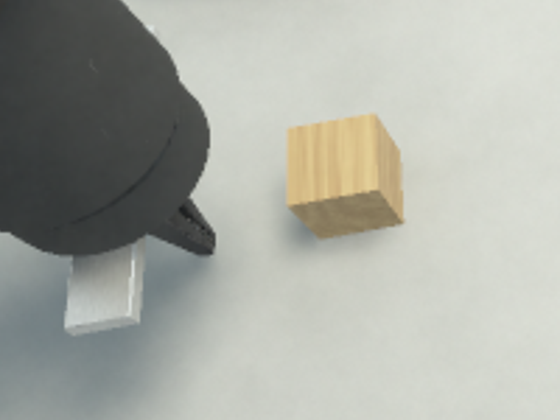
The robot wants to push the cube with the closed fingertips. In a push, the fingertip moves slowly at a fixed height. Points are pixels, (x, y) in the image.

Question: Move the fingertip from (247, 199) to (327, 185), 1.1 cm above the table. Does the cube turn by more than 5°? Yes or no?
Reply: No
